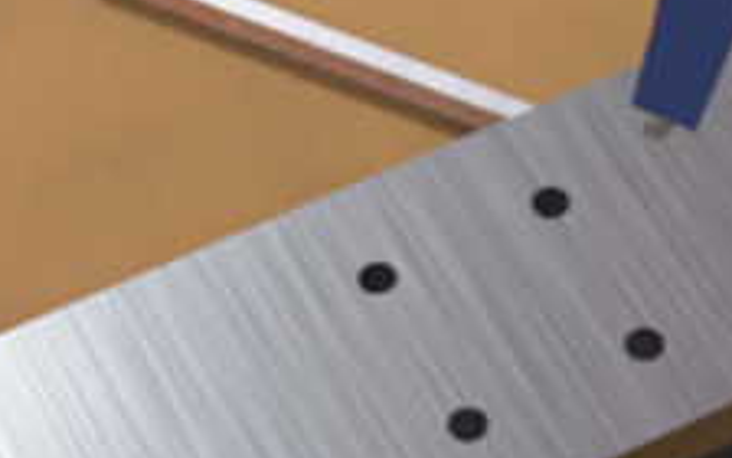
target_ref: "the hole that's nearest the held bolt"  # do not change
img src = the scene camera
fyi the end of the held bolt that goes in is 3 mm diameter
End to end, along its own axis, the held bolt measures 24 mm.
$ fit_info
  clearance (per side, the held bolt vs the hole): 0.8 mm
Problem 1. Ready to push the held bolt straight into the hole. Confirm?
Not yet. Tilt the held bolt's top 8° left and 14° away from the camera, pivoting on its tip. Shift the held bolt 0.7 mm left. Then push it straight in.
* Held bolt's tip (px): (656, 127)
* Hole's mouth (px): (644, 344)
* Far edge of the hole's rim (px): (645, 326)
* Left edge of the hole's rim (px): (623, 343)
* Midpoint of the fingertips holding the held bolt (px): (694, 52)
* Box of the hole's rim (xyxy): [623, 327, 665, 361]
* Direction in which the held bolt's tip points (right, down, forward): [-0.13, 0.45, 0.88]
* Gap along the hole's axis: 37.9 mm
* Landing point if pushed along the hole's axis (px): (650, 342)
